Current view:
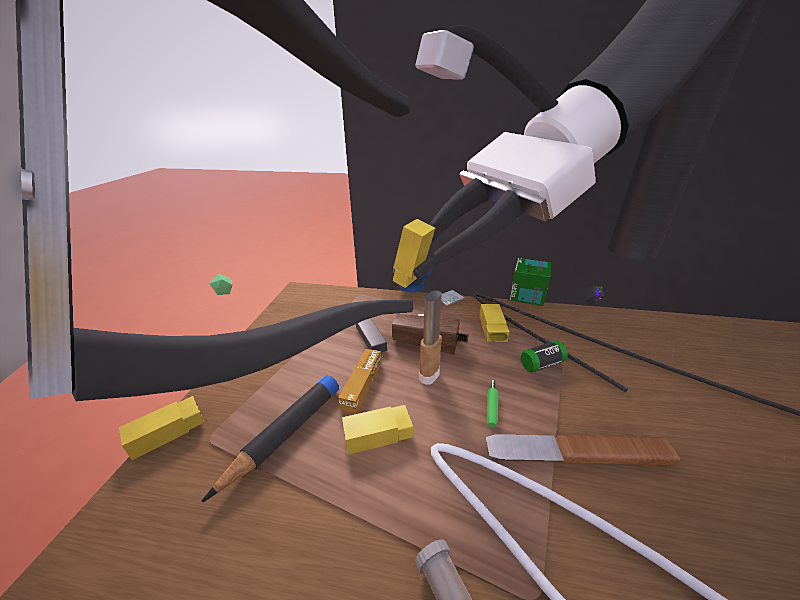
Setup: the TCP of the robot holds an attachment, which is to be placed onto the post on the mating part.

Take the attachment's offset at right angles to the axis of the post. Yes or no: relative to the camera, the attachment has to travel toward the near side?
Yes
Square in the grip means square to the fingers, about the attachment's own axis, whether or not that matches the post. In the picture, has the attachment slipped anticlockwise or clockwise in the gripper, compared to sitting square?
anticlockwise
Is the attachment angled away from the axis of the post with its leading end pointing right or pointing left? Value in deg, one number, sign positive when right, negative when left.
-13
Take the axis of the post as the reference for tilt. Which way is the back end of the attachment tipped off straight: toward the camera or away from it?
The back end is tipped toward the camera.
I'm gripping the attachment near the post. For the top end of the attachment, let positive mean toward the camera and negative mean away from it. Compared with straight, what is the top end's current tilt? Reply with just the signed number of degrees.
7
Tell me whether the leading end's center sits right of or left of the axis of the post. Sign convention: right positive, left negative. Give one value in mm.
-24
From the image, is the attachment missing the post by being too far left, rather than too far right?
Yes
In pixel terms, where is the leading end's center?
(405, 279)
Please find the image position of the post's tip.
(433, 295)
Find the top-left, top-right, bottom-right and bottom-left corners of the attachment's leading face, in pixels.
(392, 280), (405, 270), (418, 277), (405, 288)
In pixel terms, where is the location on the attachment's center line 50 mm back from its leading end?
(418, 230)
